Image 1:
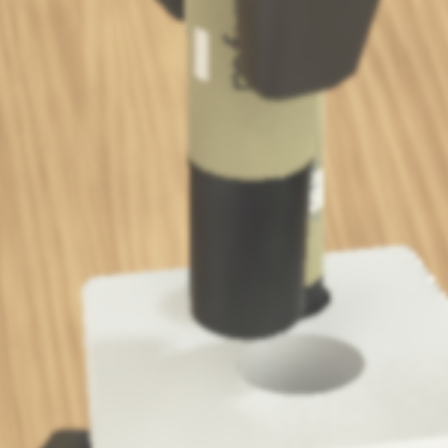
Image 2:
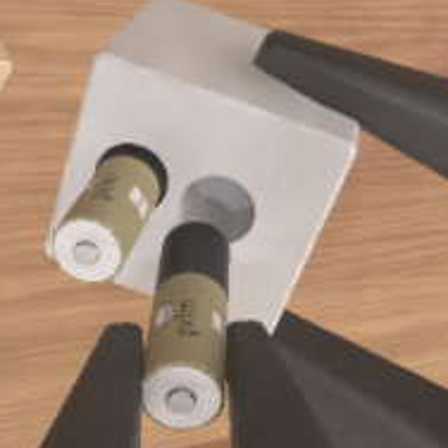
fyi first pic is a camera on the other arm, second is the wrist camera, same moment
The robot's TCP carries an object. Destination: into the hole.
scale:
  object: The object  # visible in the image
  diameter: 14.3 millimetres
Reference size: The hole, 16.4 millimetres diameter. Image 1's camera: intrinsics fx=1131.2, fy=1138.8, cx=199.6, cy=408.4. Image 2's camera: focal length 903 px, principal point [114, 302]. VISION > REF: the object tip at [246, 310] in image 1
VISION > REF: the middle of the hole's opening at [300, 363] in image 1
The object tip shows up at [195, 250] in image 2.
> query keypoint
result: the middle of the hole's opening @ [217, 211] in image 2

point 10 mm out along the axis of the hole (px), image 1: [299, 291]
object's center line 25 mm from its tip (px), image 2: [189, 315]
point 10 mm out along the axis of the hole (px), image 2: [208, 232]
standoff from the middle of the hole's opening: 8 mm
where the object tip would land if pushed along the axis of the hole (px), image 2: [202, 234]
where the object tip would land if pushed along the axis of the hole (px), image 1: [248, 364]
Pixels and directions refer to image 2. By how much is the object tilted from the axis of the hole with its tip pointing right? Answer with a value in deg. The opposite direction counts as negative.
-8
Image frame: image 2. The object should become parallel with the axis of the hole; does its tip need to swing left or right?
right
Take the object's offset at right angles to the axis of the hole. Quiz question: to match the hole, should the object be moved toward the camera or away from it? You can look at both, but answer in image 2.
Toward it
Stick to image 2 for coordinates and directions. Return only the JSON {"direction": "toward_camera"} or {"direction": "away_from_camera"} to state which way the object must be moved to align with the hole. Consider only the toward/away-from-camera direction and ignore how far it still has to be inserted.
{"direction": "toward_camera"}
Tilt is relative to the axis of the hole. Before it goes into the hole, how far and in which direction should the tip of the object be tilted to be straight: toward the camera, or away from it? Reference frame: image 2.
3° toward the camera
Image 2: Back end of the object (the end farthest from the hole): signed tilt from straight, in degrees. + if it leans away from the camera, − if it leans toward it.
-3°
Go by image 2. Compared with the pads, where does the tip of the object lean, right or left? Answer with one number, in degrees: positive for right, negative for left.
4
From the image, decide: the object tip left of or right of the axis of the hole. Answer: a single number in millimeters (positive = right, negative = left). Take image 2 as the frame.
-1
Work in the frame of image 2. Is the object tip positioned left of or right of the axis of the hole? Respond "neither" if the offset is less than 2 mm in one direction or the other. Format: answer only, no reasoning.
neither
